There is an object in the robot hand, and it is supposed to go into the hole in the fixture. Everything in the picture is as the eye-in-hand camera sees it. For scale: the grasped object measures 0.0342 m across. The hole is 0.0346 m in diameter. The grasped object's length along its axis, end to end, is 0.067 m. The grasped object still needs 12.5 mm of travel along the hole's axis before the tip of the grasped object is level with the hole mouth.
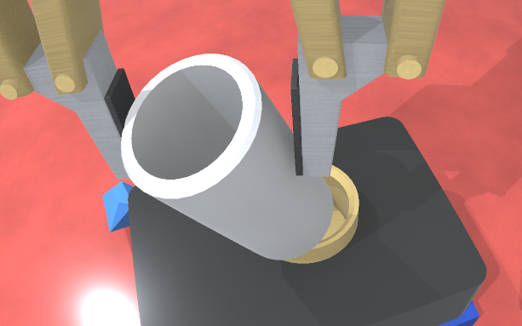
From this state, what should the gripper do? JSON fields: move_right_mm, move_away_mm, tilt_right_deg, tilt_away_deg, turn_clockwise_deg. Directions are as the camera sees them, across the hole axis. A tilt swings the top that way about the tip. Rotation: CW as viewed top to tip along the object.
{"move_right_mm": 7.3, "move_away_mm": 11.4, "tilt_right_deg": 14, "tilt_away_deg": 16, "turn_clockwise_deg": 0}
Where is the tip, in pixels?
[283, 210]
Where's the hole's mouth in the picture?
[303, 201]
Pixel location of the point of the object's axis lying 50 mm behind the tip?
[218, 151]
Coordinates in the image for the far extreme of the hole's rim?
[297, 166]
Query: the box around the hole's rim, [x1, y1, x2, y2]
[257, 166, 349, 241]
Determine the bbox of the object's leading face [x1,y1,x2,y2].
[237, 163, 333, 260]
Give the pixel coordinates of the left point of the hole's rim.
[257, 208]
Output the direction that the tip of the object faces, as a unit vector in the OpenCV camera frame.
[0.25, 0.26, 0.93]
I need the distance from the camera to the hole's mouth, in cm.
17.0 cm
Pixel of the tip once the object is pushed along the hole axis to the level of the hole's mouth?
[287, 229]
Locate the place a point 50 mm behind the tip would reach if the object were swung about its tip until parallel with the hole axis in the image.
[264, 96]
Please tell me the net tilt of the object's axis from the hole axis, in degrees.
21°
